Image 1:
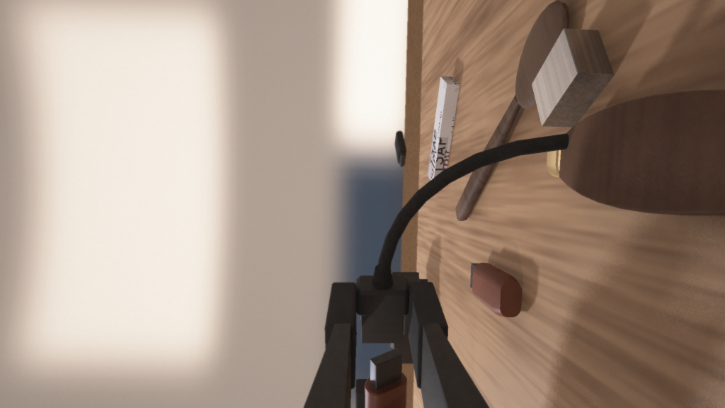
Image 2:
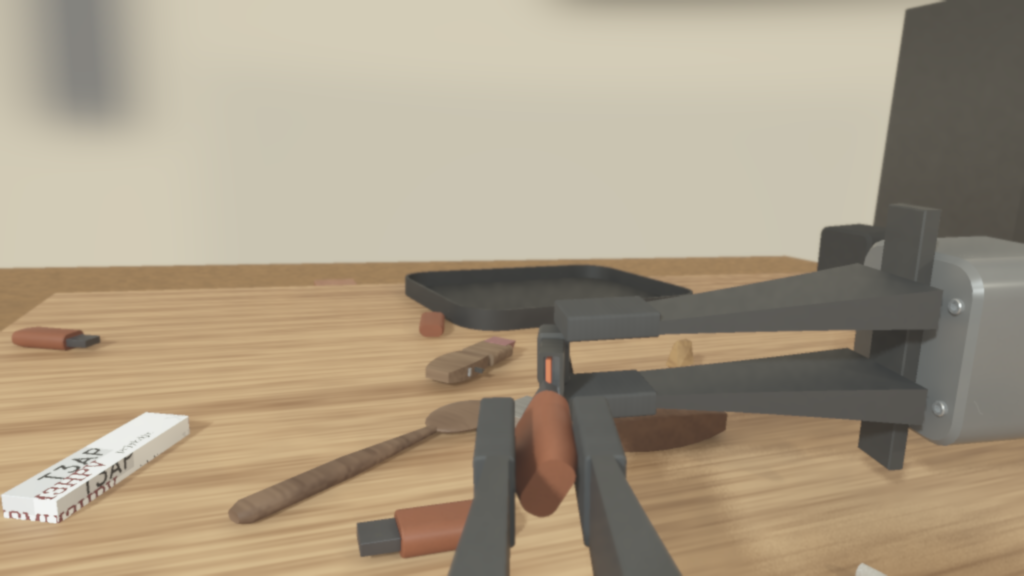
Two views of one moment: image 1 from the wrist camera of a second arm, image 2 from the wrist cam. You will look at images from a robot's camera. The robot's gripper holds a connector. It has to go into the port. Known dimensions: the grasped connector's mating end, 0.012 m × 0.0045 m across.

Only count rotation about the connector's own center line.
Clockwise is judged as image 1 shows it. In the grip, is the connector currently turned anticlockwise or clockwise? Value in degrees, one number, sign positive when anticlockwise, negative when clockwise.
+30

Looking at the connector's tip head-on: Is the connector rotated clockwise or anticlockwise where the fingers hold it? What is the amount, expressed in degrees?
anticlockwise, 30°

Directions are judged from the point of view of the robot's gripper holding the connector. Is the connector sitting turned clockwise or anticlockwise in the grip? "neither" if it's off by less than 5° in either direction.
clockwise

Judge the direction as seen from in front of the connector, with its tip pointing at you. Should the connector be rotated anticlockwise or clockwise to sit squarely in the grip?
clockwise
